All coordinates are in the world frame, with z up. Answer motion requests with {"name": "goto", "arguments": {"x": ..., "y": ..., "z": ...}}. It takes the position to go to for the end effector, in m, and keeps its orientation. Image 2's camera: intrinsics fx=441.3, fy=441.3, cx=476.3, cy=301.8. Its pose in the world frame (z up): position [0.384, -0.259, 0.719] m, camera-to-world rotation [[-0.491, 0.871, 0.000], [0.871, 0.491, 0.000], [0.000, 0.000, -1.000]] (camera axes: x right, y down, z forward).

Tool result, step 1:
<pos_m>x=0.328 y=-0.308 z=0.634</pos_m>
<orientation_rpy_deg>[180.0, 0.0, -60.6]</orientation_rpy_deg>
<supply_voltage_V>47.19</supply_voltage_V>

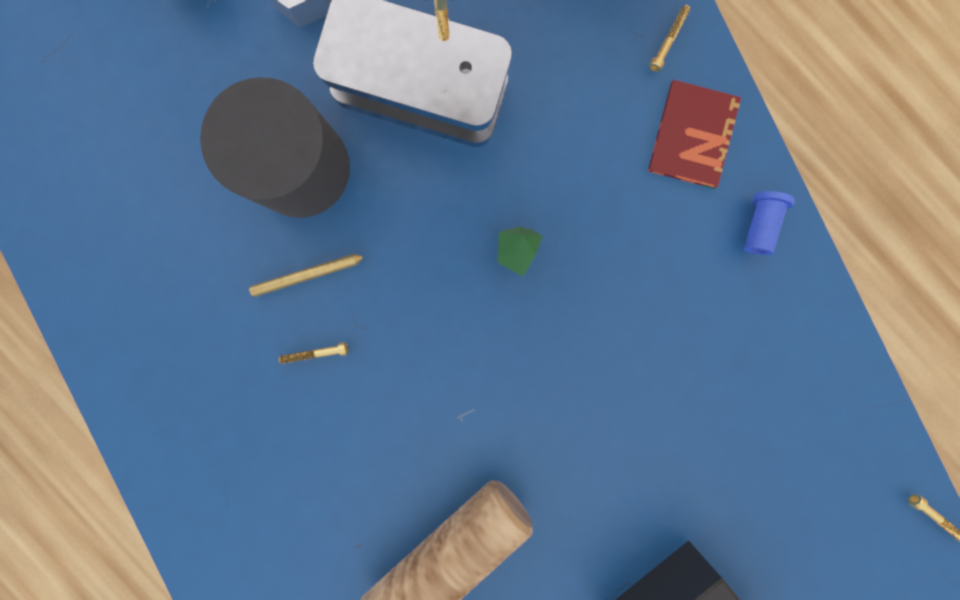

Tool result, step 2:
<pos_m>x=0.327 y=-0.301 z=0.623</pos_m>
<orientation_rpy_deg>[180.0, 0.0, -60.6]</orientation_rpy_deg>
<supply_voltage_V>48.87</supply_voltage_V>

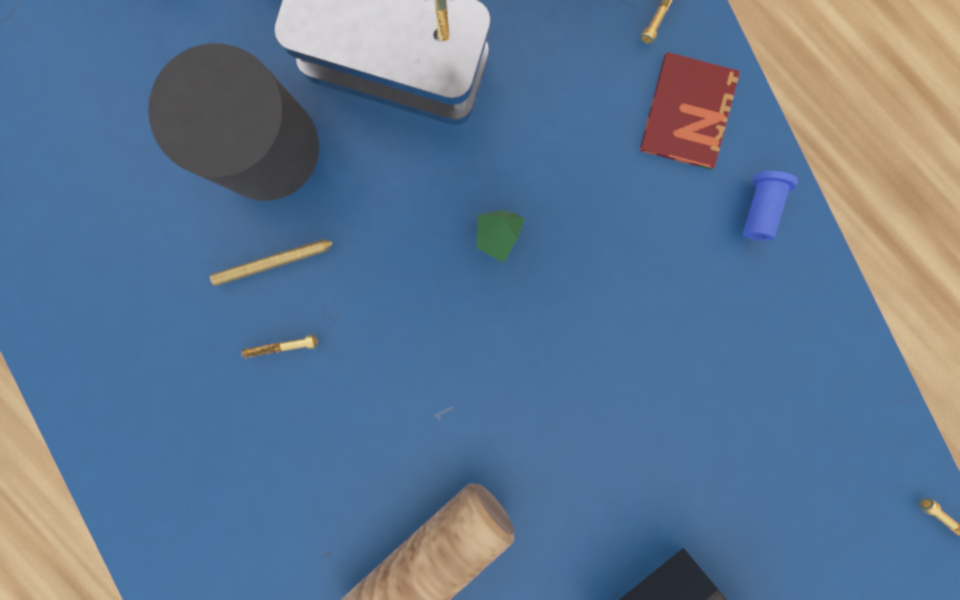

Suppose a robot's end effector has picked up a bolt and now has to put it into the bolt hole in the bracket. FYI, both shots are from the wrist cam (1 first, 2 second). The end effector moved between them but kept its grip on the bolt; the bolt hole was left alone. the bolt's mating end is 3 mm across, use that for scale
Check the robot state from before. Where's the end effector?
x=0.327 y=-0.301 z=0.623
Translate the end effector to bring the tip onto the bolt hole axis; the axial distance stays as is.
{"name": "goto", "arguments": {"x": 0.324, "y": -0.305, "z": 0.623}}
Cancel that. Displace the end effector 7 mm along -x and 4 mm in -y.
{"name": "goto", "arguments": {"x": 0.320, "y": -0.305, "z": 0.623}}
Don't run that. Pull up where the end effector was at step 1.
x=0.328 y=-0.308 z=0.634
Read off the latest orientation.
[180.0, 0.0, -60.6]
